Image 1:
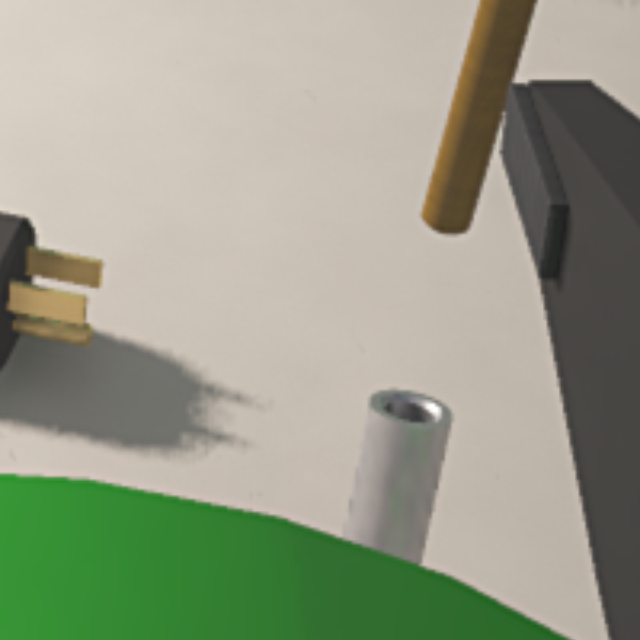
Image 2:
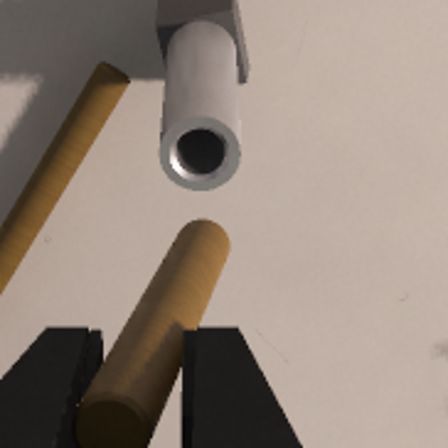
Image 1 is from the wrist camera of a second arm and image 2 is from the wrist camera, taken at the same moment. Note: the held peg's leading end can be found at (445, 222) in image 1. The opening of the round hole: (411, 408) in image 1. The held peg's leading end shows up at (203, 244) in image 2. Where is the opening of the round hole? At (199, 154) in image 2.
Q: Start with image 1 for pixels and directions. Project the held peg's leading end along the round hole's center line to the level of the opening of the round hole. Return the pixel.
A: (406, 407)
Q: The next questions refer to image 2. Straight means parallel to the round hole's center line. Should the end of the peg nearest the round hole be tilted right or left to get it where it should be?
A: left
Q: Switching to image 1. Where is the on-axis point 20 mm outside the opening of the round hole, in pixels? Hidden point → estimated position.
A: (437, 282)
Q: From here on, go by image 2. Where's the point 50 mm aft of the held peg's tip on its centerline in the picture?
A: (137, 377)
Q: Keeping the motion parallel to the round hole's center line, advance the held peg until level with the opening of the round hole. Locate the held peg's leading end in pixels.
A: (204, 154)
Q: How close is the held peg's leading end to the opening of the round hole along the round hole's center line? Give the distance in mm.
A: 29.0 mm
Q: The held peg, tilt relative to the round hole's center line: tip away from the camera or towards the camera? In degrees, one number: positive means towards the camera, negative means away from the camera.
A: -13
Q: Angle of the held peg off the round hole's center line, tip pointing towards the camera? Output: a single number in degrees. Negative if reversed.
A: -13
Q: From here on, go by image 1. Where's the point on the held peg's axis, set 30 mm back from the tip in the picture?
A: (497, 39)
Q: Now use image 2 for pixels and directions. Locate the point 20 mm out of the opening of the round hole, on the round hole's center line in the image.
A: (198, 214)
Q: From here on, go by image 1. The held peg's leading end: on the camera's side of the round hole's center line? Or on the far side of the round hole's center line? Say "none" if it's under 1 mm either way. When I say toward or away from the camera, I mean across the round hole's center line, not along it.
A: none
